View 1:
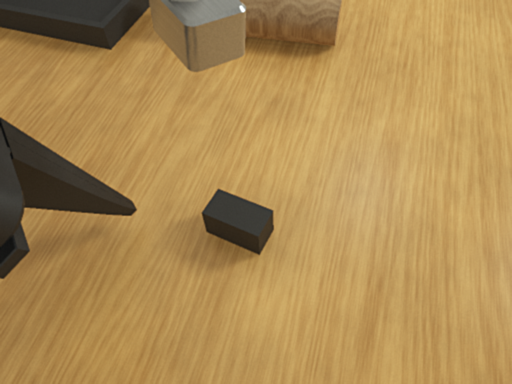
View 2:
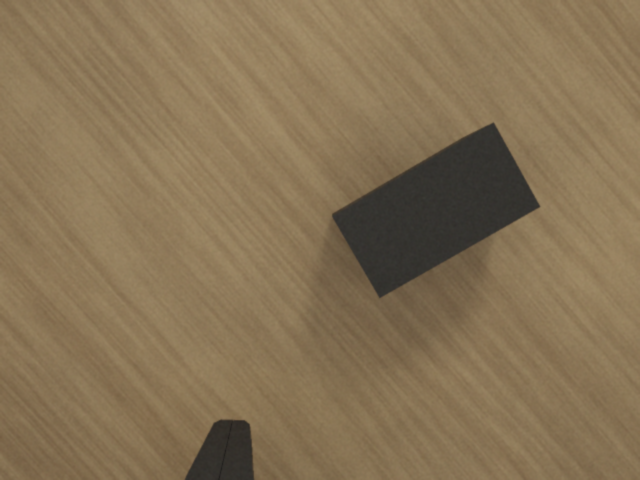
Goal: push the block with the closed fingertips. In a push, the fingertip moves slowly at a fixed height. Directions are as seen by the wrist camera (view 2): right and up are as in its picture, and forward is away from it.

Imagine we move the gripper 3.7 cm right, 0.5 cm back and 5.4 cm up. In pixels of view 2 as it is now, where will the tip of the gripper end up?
(388, 201)

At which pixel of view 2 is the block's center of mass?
(424, 210)

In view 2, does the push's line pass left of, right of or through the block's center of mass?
Left of it

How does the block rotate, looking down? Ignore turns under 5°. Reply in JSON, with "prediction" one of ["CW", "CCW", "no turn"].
{"prediction": "CW"}
